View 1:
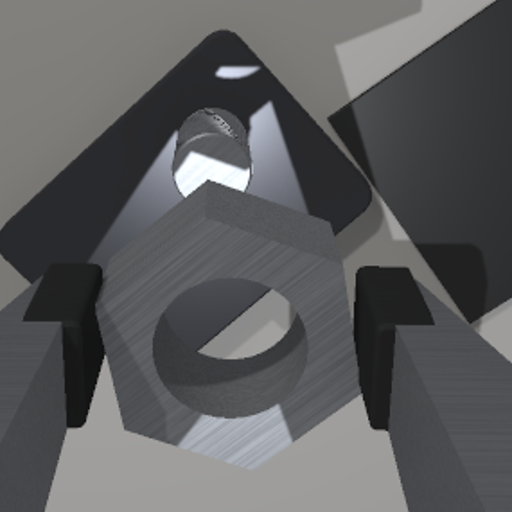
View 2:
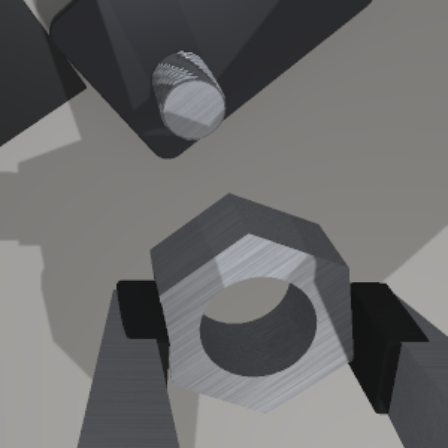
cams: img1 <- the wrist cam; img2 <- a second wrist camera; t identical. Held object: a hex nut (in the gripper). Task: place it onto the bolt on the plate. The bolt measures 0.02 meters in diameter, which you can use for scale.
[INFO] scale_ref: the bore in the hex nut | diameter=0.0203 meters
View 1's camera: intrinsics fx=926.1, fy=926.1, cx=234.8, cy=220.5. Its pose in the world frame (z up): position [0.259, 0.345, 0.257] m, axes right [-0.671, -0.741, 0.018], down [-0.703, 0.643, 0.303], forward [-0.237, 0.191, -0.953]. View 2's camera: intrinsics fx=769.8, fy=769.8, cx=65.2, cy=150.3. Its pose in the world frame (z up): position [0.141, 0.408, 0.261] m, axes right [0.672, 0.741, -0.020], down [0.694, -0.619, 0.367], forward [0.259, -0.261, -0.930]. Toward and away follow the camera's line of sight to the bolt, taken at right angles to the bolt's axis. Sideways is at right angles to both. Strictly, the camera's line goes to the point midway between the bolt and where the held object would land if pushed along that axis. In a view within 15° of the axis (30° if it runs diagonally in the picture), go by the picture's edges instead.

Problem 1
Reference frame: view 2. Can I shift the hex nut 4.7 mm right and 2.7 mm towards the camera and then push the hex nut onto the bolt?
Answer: Yes. It's already straight, so go ahead.
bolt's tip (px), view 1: (212, 172)
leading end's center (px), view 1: (230, 297)
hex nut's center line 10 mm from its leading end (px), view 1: (230, 326)
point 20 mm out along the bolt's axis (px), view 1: (211, 195)
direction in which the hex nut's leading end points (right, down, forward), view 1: [0.00, -0.32, 0.95]
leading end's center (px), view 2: (238, 278)
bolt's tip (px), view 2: (194, 110)
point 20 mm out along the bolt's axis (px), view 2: (203, 133)
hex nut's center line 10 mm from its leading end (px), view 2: (249, 306)
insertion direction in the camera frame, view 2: [0.02, -0.37, 0.93]
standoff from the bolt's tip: 89.7 mm
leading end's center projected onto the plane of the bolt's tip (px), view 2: (182, 123)
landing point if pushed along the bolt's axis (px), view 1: (225, 154)
